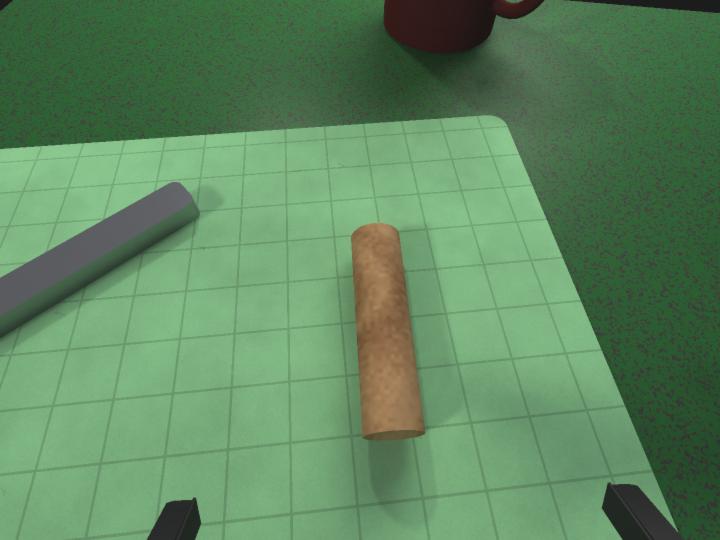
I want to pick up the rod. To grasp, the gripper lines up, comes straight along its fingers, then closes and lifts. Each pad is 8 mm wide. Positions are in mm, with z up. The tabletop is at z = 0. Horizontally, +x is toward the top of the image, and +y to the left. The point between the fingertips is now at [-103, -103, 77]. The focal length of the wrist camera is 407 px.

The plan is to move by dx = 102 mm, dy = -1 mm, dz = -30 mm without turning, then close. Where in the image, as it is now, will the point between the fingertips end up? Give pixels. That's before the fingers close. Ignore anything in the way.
[386, 223]

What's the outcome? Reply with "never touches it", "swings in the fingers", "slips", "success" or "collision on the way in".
never touches it

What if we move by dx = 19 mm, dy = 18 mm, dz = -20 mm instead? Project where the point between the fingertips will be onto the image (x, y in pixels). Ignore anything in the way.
[332, 430]

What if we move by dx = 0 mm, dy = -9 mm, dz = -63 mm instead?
[411, 505]

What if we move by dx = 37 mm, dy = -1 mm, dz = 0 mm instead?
[398, 344]
